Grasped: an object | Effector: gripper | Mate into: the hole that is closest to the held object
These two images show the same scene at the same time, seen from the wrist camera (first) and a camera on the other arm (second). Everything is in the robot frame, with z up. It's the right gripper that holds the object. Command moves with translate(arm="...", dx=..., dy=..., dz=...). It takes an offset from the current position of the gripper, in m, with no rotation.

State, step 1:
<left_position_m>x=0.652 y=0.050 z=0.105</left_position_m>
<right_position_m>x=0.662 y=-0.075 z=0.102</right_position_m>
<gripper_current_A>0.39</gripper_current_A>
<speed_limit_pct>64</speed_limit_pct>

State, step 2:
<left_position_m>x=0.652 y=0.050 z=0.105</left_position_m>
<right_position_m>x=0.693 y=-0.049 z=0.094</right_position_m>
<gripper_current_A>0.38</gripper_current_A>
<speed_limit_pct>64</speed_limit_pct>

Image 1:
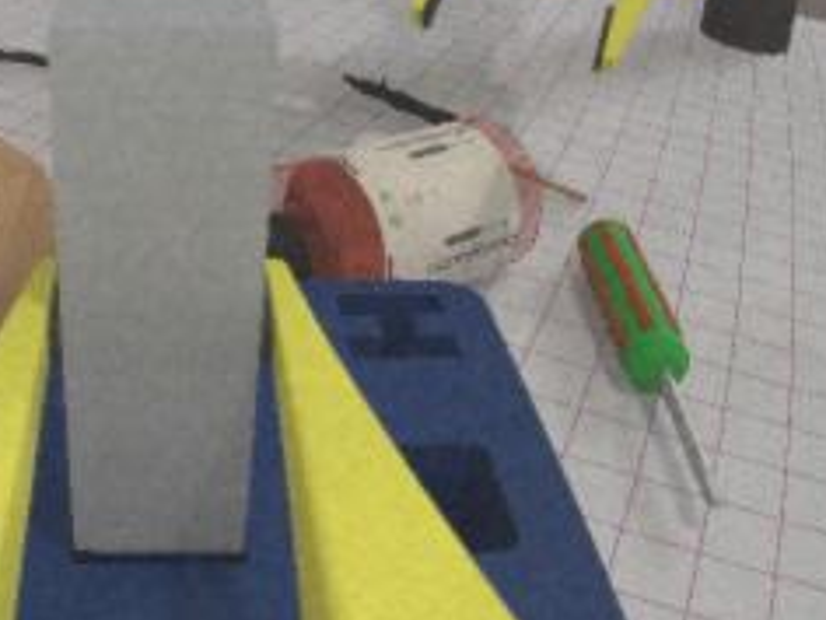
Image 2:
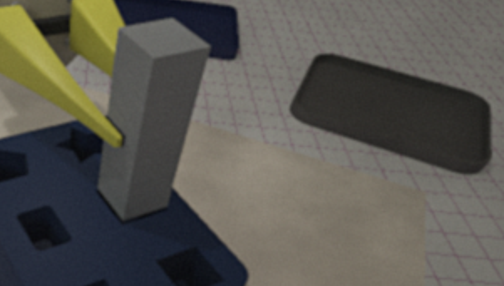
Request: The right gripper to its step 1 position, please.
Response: translate(arm="right", dx=-0.031, dy=-0.026, dz=0.008)

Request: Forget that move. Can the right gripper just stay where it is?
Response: translate(arm="right", dx=0.000, dy=0.000, dz=0.000)
